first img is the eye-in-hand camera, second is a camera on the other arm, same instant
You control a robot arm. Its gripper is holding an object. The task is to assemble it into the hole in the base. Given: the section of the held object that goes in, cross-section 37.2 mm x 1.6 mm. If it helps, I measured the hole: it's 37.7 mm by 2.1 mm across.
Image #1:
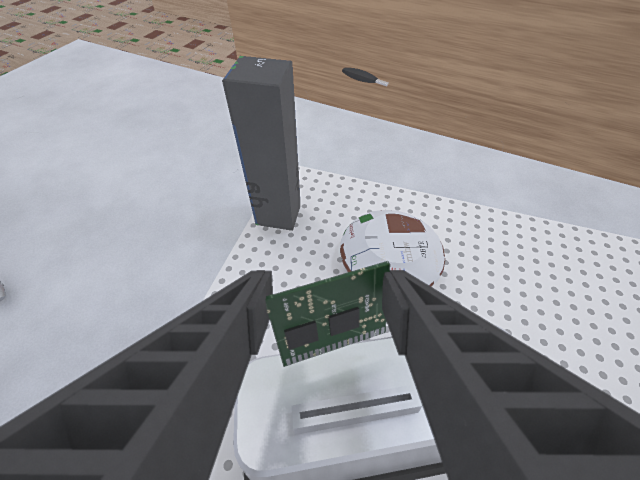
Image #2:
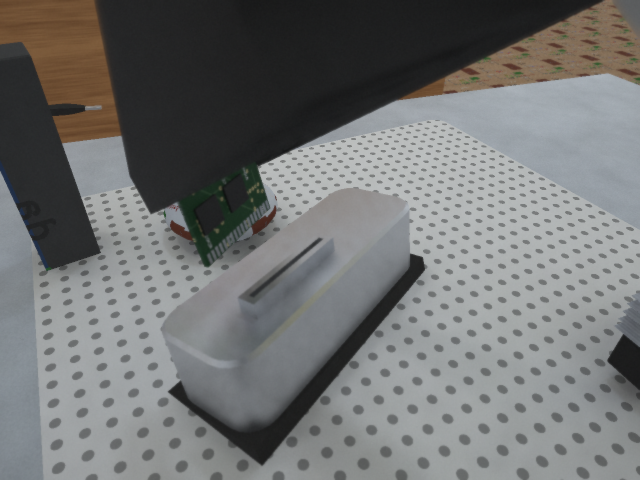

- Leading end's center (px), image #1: [335, 347]
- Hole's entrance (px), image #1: [356, 405]
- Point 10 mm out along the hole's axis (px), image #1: [358, 393]
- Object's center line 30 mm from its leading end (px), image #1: [329, 288]
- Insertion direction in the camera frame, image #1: [0.02, 0.72, 0.70]
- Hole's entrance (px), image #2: [288, 265]
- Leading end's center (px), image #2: [240, 235]
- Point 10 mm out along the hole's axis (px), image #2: [284, 240]
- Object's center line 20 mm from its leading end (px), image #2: [221, 183]
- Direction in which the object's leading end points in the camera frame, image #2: [0.22, 0.83, 0.51]
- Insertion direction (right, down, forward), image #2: [0.12, 0.84, 0.53]
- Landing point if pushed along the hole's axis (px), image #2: [246, 258]
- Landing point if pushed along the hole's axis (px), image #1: [334, 360]
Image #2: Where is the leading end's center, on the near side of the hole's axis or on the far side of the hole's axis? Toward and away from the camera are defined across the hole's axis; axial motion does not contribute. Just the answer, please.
Far side
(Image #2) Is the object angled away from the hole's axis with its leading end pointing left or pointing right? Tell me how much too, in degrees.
Right, 5.7°
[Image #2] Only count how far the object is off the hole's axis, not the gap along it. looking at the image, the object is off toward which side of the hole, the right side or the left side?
the left side
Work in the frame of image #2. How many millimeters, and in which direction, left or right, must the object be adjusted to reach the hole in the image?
14.0 mm, right
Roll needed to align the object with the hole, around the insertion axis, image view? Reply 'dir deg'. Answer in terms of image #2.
cw 9.1
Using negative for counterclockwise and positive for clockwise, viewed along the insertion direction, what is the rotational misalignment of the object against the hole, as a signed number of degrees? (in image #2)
-9.1°
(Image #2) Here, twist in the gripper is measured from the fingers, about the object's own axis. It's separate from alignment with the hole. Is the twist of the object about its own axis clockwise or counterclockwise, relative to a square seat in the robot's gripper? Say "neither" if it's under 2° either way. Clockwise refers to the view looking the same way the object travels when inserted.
Counterclockwise
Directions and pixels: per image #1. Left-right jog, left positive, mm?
-8.7 mm
